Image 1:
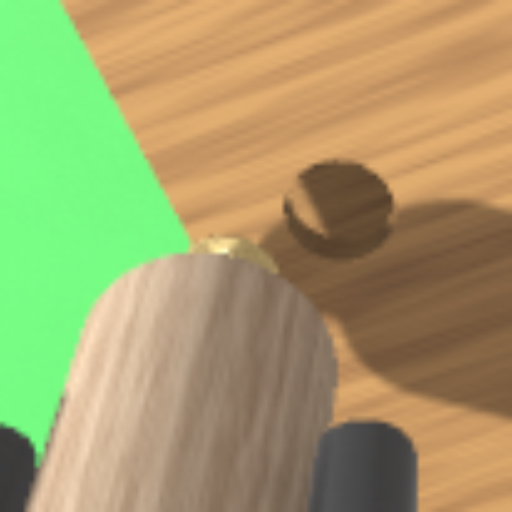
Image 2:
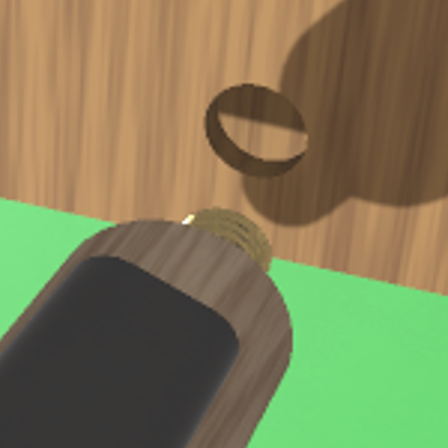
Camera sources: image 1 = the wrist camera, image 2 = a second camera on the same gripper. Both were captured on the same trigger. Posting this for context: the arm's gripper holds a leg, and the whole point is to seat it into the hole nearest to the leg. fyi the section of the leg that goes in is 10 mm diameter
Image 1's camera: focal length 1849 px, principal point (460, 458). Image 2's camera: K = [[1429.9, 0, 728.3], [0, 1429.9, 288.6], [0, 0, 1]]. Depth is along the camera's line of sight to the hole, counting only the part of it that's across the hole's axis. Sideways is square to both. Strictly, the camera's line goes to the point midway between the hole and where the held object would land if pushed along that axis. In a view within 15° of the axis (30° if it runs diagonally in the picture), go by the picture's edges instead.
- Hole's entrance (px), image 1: (339, 211)
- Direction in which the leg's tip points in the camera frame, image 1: [0.01, -0.56, 0.83]
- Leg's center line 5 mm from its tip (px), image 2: (209, 272)
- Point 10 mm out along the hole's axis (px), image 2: (226, 171)
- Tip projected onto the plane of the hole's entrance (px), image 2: (244, 220)
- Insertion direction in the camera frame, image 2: [0.00, -0.49, 0.87]
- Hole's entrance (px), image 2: (255, 131)
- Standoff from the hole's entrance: 0.66 cm
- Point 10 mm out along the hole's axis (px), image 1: (333, 261)
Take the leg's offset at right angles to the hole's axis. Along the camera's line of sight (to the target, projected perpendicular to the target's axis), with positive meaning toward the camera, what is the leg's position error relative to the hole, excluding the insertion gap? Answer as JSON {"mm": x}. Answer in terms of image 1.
{"mm": -5.7}
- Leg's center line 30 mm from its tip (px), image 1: (186, 464)
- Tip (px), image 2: (225, 249)
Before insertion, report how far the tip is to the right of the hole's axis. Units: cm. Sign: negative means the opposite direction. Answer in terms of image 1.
-0.89
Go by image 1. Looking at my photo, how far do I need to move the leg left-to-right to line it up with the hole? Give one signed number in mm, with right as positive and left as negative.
+8.9 mm
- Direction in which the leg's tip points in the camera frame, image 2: [0.00, -0.49, 0.87]
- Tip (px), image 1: (228, 280)
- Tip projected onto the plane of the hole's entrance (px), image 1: (236, 246)
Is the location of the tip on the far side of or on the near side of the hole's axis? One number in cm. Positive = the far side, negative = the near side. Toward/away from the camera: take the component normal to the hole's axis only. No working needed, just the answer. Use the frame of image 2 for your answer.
0.98
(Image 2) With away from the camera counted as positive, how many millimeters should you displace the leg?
-9.8 mm
